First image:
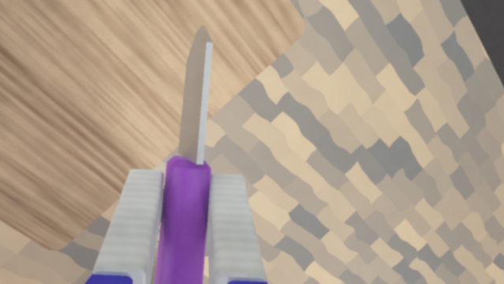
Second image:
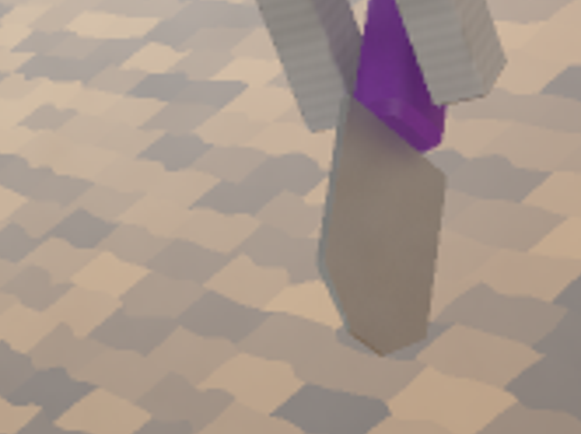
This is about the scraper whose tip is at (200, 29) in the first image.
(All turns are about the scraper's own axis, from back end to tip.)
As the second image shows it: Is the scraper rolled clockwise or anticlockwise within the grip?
anticlockwise
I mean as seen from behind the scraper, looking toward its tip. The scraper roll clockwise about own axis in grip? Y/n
yes
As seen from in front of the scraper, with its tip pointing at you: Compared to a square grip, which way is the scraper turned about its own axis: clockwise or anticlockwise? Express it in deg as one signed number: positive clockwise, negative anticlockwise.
-13
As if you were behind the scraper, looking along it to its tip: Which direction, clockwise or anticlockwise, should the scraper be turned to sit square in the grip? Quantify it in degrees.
13° anticlockwise
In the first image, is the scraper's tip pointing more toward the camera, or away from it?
away
